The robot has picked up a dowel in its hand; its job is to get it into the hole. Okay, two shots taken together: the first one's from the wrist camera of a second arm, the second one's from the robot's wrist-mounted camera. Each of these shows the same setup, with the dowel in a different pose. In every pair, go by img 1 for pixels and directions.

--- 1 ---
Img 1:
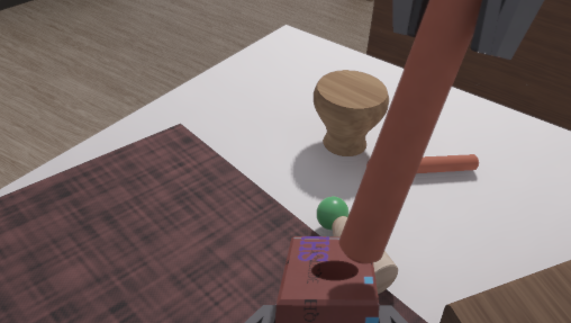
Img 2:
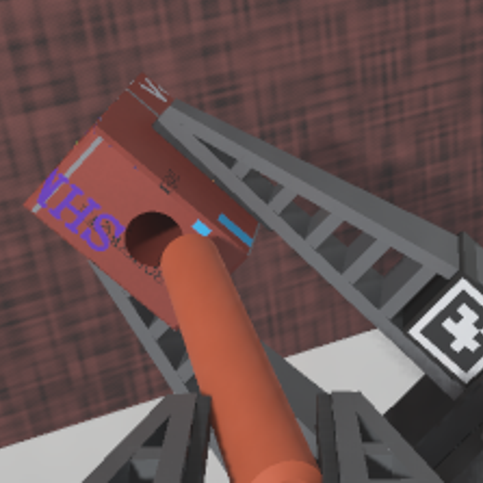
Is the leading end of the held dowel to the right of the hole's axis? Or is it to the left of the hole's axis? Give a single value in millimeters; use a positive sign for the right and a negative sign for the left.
+5.1
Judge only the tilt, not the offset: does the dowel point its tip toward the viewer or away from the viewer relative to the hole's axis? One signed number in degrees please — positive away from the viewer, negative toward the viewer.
+13
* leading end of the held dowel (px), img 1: (359, 252)
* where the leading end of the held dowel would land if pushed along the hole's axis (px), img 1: (357, 281)
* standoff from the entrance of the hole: 6.6 mm

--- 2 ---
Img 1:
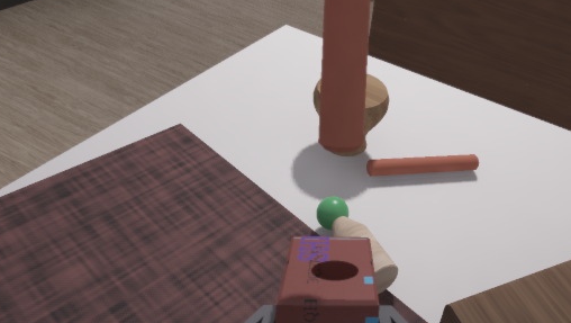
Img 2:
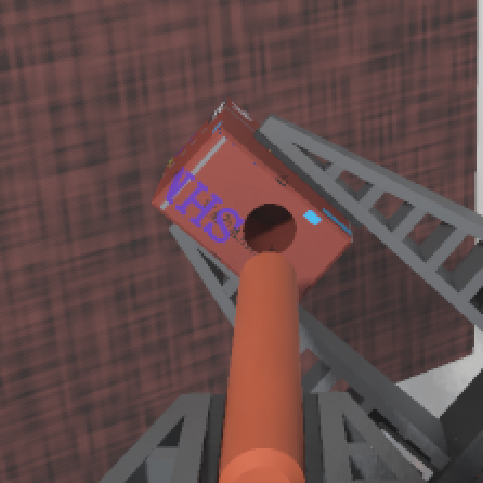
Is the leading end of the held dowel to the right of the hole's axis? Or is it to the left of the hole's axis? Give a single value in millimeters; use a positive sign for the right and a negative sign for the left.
0.0
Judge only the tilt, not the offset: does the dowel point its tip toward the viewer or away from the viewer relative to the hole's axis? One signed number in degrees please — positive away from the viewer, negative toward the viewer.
0
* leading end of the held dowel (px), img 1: (340, 148)
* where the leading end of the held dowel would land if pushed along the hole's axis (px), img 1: (335, 270)
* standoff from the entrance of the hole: 28.0 mm

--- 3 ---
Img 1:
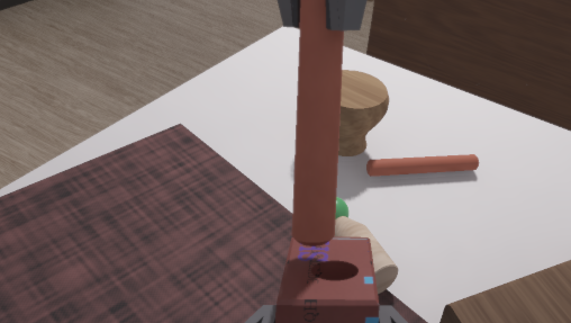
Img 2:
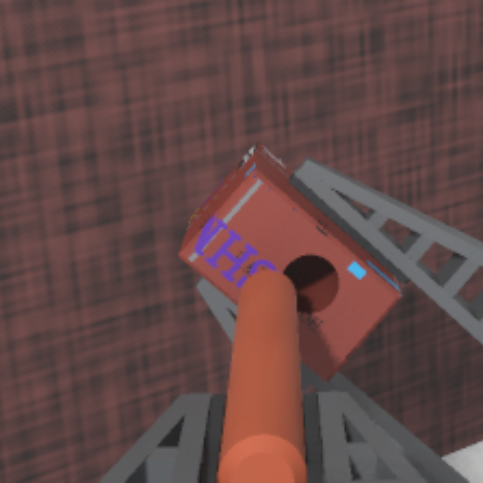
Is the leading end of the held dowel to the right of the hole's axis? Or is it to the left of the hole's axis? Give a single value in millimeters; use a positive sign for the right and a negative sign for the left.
-5.3
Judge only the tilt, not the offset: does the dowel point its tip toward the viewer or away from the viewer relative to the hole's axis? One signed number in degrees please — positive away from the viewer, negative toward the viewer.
0
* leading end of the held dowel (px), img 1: (313, 240)
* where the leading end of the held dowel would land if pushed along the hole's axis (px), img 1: (312, 260)
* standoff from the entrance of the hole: 4.9 mm

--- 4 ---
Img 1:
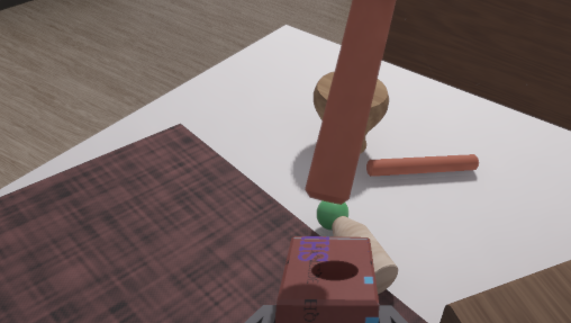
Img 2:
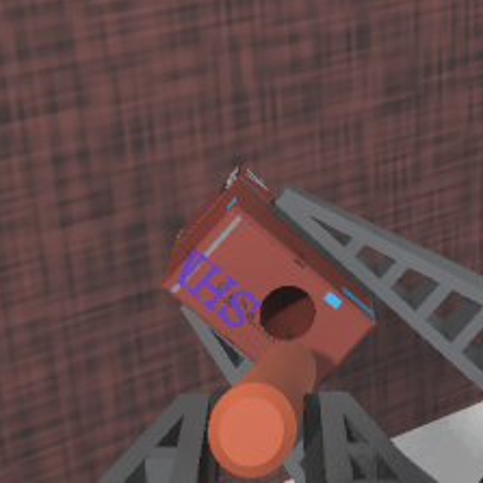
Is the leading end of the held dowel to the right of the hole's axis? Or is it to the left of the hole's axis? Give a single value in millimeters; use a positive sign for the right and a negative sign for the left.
-2.8
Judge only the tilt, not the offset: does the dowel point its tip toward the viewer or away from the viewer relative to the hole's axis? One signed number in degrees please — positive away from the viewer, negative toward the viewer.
-16
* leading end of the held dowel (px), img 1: (325, 200)
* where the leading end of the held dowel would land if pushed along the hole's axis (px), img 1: (322, 275)
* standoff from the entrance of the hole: 16.8 mm

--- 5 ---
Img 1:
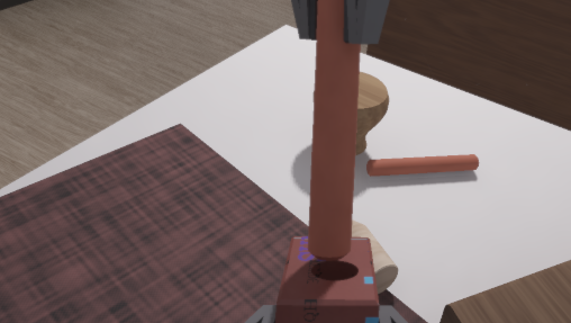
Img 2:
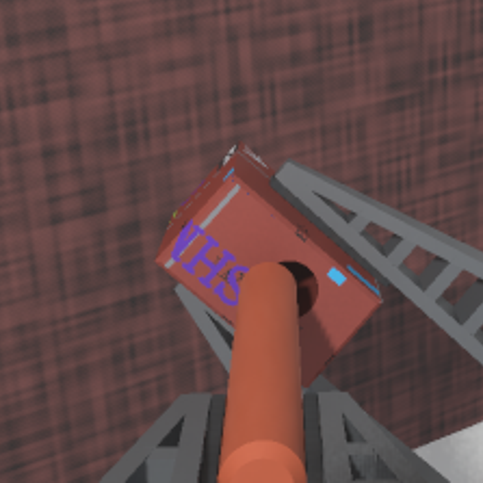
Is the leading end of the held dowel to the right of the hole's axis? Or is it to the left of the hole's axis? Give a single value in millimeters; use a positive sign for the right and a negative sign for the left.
-1.5
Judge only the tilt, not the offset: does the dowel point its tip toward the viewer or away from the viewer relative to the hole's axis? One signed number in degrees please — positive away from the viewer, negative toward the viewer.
0
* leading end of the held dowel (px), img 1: (329, 254)
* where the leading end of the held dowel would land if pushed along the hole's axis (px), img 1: (328, 263)
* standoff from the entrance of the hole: 2.2 mm
